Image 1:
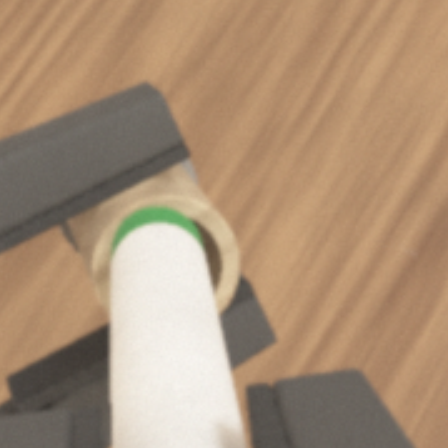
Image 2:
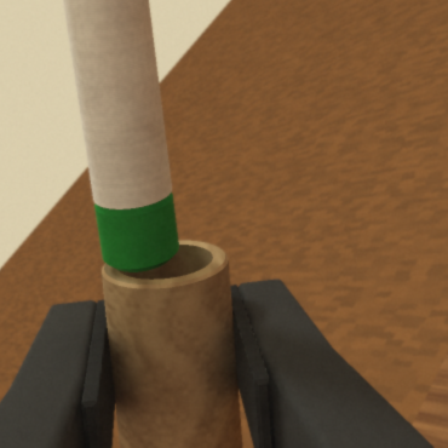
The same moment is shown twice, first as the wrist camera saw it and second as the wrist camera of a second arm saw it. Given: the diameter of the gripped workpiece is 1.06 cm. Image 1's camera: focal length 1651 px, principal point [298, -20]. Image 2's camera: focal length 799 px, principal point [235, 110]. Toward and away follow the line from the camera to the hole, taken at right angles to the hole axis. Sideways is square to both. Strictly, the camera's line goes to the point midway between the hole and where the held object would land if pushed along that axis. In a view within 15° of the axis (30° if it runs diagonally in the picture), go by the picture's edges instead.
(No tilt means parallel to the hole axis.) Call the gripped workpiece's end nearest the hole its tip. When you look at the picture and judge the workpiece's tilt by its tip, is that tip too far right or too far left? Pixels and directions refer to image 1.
The tip is too far right.

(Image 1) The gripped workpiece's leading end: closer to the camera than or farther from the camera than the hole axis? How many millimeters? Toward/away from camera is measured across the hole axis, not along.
Closer, 3.1 mm

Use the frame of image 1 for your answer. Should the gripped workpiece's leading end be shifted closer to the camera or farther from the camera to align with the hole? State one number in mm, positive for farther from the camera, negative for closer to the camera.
3.1
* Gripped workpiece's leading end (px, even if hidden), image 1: [156, 248]
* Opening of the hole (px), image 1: [167, 269]
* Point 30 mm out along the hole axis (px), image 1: [210, 346]
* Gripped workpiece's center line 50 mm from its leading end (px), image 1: [173, 397]
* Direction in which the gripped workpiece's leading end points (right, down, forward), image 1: [-0.11, -0.10, 0.99]
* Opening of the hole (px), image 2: [165, 260]
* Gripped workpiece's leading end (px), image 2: [141, 257]
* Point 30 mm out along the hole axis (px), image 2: [145, 44]
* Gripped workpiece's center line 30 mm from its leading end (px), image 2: [112, 43]
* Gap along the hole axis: 0.9 mm
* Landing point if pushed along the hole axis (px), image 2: [142, 263]
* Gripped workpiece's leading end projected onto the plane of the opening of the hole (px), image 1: [155, 246]

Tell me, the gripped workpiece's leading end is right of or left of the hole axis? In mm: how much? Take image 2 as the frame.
Left, 3.1 mm
